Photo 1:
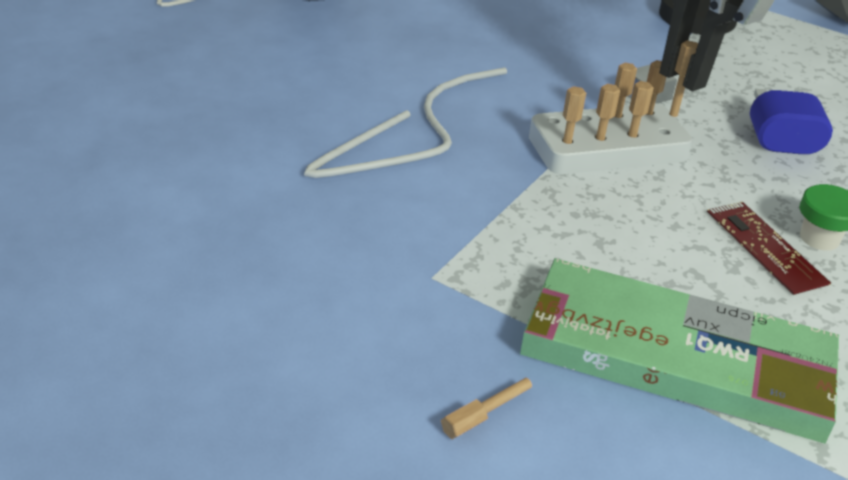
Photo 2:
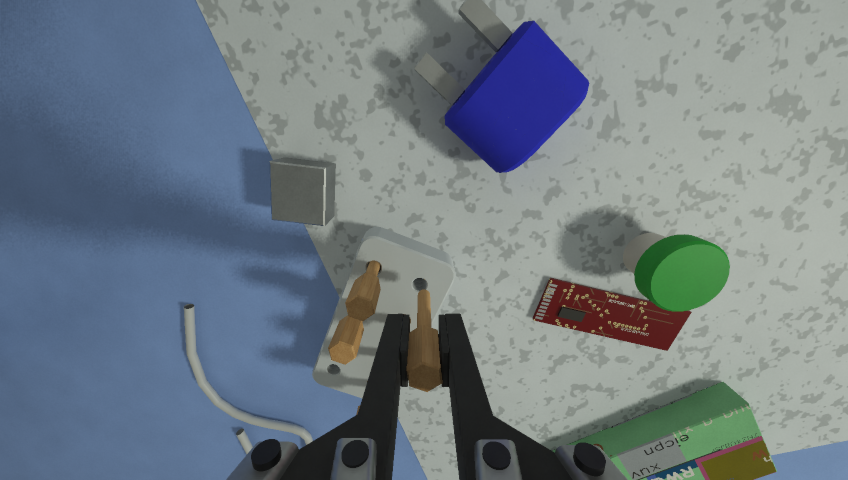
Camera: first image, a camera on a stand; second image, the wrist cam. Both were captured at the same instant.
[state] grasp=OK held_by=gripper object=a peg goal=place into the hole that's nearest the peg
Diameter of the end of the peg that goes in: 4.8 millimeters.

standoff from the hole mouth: 11 mm
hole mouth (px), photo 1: (664, 131)
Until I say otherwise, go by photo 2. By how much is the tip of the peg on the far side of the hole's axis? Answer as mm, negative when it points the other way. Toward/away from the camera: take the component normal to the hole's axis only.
-2
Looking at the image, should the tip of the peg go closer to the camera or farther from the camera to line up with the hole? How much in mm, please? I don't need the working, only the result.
farther, 2 mm
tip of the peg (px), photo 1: (673, 114)
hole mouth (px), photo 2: (419, 284)
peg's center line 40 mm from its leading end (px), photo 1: (690, 49)
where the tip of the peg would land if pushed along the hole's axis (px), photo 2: (423, 281)
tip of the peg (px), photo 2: (423, 295)
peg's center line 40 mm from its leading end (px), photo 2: (424, 370)
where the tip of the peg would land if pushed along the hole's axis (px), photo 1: (669, 131)
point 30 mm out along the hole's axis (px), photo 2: (418, 328)
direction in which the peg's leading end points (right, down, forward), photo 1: [-0.08, 0.79, 0.61]
